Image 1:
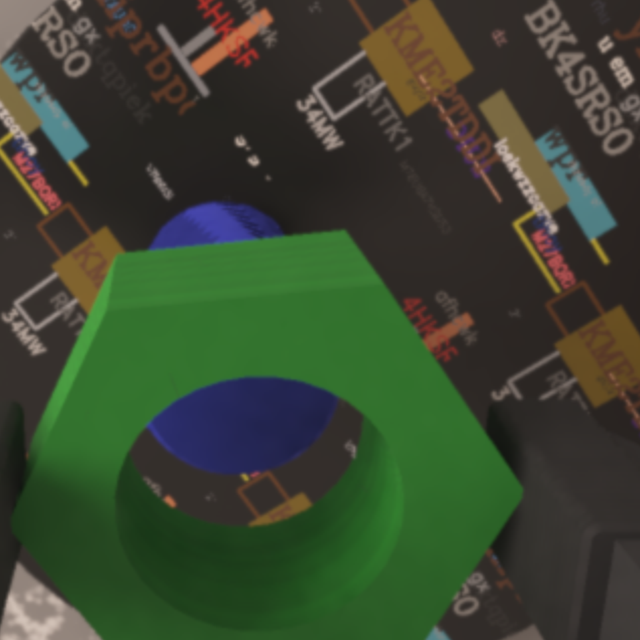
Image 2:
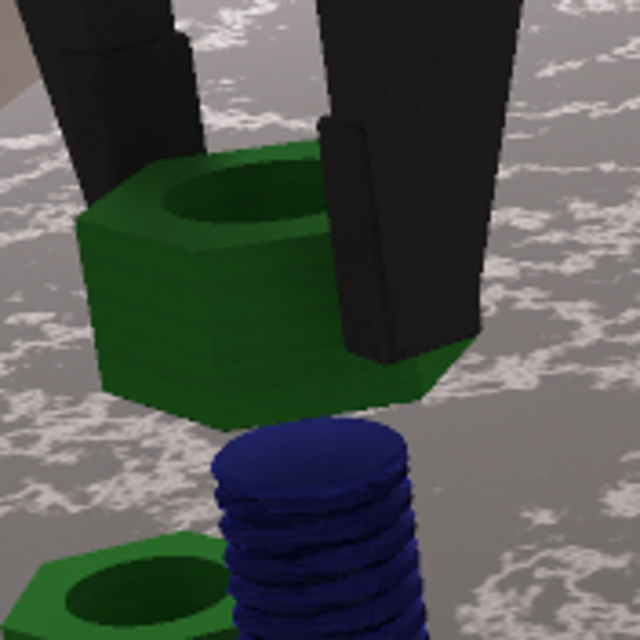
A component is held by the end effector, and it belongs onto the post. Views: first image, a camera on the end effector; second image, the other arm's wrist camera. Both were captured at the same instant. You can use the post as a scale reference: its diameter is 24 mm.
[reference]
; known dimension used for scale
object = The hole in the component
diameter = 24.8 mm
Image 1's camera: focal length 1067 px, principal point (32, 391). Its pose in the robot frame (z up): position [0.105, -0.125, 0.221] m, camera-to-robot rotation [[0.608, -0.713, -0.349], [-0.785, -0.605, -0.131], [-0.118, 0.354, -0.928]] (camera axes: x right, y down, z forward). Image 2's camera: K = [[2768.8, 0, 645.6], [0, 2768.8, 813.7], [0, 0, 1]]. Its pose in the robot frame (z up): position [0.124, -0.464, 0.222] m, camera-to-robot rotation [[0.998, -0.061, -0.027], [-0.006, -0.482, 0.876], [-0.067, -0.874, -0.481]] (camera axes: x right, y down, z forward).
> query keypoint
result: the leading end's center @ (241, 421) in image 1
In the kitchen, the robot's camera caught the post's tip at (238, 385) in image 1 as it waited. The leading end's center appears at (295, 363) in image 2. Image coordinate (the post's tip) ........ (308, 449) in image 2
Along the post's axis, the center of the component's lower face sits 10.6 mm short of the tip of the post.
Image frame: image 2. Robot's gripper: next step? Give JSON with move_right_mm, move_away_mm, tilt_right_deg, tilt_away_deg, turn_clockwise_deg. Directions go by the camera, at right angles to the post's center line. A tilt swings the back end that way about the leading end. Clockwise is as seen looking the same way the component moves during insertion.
{"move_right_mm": 0.2, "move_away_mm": -0.2, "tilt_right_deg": 0, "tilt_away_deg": 0, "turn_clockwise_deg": 0}
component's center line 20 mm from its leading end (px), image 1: (256, 507)
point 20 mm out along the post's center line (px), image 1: (250, 457)
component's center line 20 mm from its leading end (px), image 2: (272, 193)
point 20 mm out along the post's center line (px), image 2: (286, 285)
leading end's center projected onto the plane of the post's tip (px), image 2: (306, 449)
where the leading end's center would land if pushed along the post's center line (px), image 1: (235, 385)
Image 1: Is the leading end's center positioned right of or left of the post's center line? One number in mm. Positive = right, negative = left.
0
